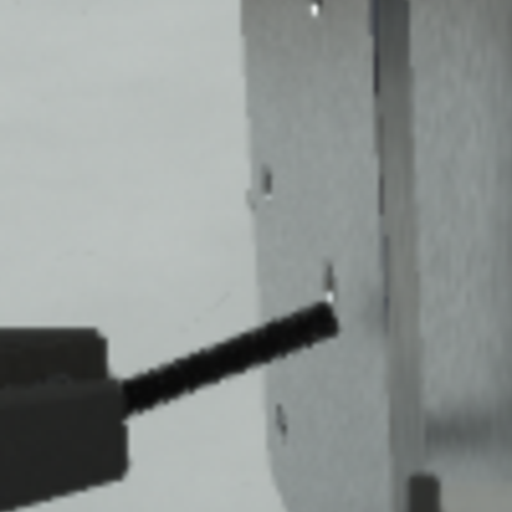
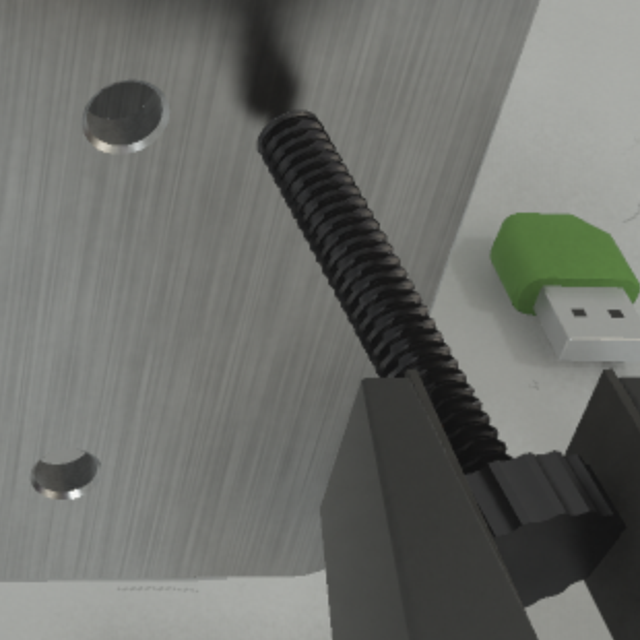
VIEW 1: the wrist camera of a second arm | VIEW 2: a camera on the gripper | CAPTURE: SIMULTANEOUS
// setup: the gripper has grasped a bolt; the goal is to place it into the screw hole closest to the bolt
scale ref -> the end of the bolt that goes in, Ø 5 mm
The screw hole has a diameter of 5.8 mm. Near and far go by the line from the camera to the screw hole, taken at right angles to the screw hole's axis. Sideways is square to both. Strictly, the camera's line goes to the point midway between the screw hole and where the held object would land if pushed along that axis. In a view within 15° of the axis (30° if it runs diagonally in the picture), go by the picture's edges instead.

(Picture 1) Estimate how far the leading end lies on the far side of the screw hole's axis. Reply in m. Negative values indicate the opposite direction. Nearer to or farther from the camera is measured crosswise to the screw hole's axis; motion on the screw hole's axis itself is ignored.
-0.0108
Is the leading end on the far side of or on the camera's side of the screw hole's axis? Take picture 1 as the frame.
camera's side
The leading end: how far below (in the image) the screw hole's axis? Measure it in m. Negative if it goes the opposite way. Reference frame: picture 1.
0.0044
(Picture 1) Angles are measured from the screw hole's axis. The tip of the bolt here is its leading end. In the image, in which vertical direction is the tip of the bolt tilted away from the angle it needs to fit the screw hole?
Up
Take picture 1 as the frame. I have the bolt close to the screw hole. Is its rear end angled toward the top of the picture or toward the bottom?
Bottom
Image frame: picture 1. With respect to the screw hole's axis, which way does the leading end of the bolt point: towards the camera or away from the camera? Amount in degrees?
away, 6°
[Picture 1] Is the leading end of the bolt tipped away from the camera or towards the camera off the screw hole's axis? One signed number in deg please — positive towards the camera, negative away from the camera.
-6
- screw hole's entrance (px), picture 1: (329, 282)
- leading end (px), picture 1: (331, 317)
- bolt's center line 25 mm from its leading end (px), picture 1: (148, 390)
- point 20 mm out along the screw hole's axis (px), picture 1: (178, 302)
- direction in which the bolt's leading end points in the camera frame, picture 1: [0.91, -0.33, 0.25]
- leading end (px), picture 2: (286, 132)
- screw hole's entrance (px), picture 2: (125, 117)
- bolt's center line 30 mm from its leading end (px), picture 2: (465, 455)
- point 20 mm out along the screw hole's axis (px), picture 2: (175, 282)
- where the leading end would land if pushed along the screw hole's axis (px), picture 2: (278, 113)
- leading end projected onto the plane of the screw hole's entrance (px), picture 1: (351, 315)
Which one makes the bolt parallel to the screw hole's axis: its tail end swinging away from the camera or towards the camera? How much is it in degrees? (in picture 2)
towards, 14°
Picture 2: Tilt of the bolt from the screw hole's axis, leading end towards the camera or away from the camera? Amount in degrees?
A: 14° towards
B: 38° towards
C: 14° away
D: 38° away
A
